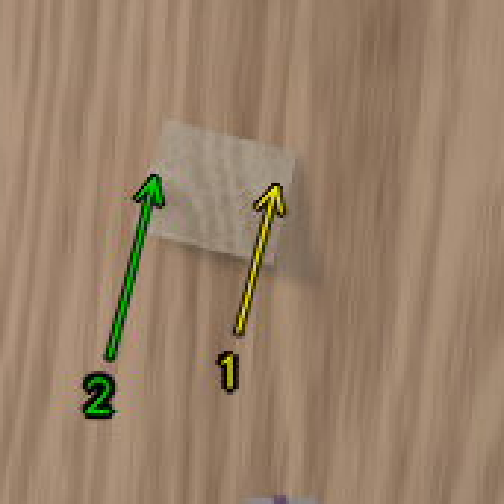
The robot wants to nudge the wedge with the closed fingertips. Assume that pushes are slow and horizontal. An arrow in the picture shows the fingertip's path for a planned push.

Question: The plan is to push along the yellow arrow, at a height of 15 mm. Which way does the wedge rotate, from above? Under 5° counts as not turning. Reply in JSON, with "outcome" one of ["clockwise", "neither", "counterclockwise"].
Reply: {"outcome": "counterclockwise"}
